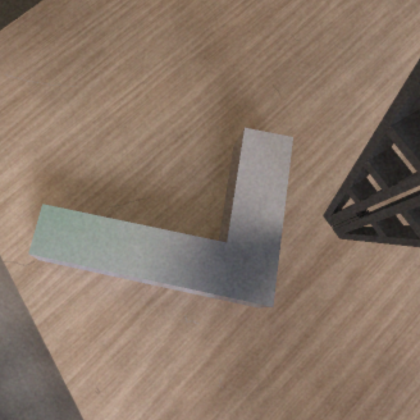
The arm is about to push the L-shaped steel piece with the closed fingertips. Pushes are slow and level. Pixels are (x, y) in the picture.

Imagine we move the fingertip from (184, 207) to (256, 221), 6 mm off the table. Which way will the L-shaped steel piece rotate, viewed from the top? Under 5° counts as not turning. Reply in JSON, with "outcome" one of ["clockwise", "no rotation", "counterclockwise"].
{"outcome": "clockwise"}
